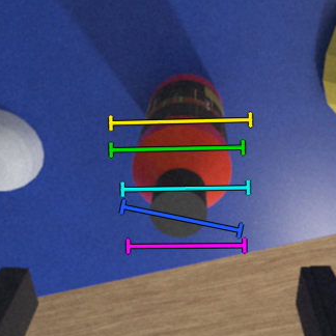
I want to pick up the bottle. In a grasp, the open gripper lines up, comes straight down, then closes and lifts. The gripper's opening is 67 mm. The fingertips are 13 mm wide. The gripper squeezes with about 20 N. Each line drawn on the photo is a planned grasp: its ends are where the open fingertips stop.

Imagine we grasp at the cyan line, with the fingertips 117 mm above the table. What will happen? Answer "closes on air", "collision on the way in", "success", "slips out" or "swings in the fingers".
success
